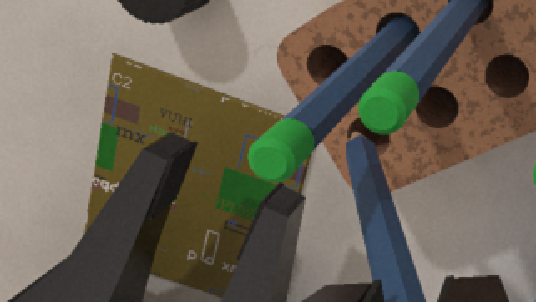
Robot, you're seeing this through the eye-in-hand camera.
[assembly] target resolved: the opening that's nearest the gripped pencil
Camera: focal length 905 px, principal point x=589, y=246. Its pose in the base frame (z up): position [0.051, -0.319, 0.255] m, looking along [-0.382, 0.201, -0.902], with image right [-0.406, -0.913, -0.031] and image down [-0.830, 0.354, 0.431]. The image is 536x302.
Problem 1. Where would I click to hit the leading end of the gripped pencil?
x=355, y=131
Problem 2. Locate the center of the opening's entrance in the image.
x=368, y=137
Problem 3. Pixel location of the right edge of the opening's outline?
x=390, y=137
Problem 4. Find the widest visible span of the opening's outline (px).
44 px
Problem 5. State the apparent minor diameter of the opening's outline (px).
39 px
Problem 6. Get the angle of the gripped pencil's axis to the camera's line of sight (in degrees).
16°
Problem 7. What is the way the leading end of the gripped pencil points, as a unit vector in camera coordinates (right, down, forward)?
[-0.30, -0.38, 0.88]
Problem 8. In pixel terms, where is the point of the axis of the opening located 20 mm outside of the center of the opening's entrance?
x=347, y=164
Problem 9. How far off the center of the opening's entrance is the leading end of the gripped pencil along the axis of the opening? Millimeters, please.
9 mm
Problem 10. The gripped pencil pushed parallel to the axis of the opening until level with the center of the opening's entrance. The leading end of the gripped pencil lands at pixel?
x=364, y=120
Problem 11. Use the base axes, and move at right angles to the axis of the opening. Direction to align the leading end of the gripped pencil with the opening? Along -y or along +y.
+y
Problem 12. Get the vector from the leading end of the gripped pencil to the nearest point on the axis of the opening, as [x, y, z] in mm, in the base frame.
[-4.2, 1.1, 0.0]
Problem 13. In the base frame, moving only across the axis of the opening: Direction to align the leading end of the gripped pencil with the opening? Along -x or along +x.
-x
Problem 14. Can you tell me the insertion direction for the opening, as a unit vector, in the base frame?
[0.00, 0.00, -1.00]
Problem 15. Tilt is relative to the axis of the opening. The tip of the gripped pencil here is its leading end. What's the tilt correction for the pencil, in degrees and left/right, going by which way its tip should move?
19° right
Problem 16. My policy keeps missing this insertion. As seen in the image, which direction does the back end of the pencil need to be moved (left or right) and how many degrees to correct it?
Left, 19 degrees
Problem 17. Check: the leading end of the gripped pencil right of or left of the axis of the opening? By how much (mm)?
Left, 1 mm
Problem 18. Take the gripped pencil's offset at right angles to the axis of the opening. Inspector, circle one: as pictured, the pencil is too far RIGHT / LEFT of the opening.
Left
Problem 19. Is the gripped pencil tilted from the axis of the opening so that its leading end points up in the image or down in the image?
Down
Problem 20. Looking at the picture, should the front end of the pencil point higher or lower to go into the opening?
higher
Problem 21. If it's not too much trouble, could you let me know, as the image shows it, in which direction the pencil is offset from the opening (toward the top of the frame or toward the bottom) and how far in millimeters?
Toward the top of the frame, 4 mm
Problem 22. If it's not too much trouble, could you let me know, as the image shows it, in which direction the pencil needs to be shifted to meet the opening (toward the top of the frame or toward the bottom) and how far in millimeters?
Toward the bottom of the frame, 4 mm
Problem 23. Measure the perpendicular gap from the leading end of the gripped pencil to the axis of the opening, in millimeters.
4 mm
